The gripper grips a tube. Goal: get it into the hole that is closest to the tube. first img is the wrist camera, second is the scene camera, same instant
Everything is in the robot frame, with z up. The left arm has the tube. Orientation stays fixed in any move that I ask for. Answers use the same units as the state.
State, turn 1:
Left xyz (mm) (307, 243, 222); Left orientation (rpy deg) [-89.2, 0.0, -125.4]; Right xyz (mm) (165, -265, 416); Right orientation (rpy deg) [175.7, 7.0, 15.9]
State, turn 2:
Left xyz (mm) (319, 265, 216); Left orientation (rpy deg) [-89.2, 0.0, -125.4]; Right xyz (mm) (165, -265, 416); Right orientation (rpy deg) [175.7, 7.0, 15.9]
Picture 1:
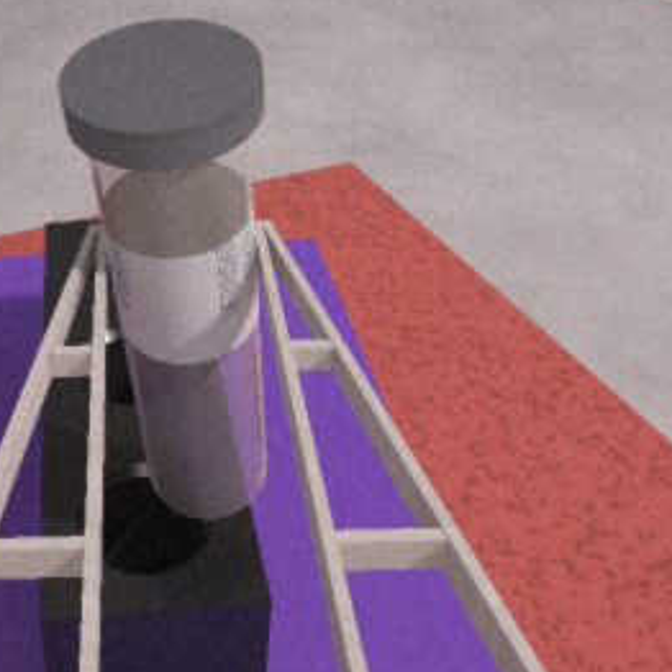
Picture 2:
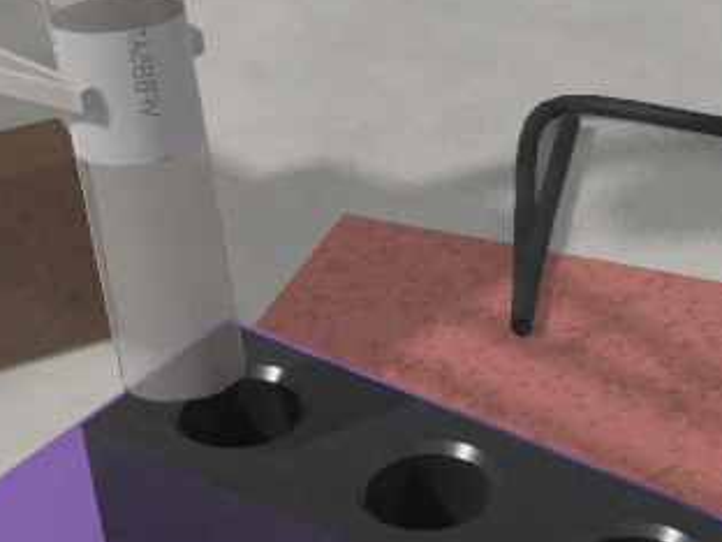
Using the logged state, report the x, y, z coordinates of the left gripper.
(319, 265, 216)
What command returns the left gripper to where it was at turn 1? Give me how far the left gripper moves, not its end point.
(-12, -22, 6)
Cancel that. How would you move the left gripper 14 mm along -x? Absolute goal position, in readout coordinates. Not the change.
(305, 265, 216)
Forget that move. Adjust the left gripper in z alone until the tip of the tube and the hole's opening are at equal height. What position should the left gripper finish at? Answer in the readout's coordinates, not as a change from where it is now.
(319, 265, 202)
